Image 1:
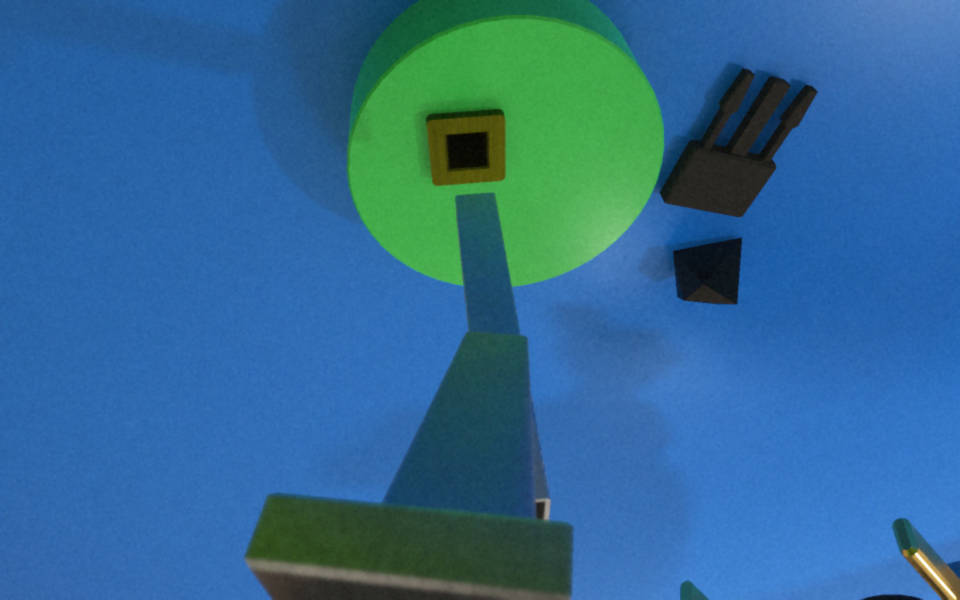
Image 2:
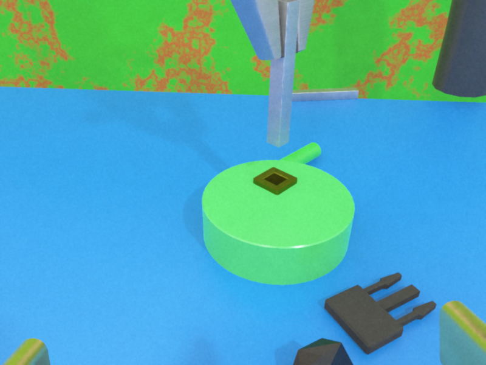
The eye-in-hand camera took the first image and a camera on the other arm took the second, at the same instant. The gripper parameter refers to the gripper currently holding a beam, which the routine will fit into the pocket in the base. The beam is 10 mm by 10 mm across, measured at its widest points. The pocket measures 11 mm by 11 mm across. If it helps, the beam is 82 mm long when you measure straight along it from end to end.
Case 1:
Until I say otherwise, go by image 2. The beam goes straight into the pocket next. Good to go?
Yes. It's lined up and straight, so slide it straight in.
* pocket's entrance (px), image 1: x=467, y=151
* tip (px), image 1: x=475, y=209
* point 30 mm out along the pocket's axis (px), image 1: x=477, y=218
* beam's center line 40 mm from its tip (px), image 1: x=492, y=327
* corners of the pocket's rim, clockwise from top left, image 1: x=446, y=136, x=486, y=133, x=487, y=167, x=449, y=170
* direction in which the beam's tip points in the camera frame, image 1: [-0.09, -0.72, 0.69]
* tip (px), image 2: x=277, y=142
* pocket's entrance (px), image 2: x=275, y=178
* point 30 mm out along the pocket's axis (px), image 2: x=278, y=136
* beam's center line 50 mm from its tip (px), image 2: x=282, y=61
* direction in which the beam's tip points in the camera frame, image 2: [-0.01, 0.84, 0.54]
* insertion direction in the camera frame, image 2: [-0.01, 0.84, 0.54]
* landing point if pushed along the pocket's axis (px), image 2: x=275, y=178
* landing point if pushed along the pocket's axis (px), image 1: x=467, y=151
